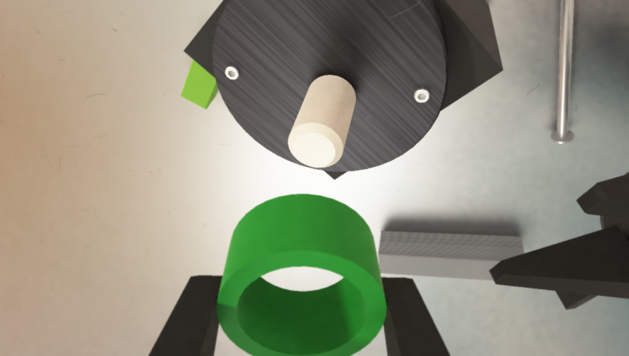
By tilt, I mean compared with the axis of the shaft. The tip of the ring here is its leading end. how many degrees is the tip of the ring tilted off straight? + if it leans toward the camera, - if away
-12°

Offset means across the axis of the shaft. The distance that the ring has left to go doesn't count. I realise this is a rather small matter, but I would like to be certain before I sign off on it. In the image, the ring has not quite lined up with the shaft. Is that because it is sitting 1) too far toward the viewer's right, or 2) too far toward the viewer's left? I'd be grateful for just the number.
1

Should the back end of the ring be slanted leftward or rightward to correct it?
It should be slanted leftward.

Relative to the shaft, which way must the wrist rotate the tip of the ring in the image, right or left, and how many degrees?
Right, 10 degrees

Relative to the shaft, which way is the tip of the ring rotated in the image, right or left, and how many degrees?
Left, 10 degrees

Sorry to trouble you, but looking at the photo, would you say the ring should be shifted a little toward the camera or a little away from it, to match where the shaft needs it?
away

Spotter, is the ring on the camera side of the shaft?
Yes
